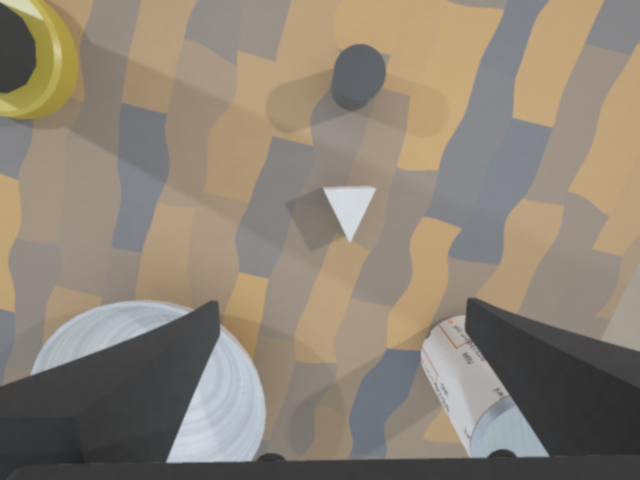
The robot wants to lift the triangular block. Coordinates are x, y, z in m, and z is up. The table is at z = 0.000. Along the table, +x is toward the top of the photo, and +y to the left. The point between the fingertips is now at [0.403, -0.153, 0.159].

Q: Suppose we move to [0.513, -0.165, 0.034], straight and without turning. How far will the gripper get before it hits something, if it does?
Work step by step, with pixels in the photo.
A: Path of the gripper's tip: [343, 315] to [348, 84]
Height above the table: 0.159 m to 0.034 m
Nothing is in the way.
Answer: All the way

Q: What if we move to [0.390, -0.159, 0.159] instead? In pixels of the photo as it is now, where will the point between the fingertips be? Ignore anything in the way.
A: [357, 345]

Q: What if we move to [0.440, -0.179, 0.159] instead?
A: [414, 222]
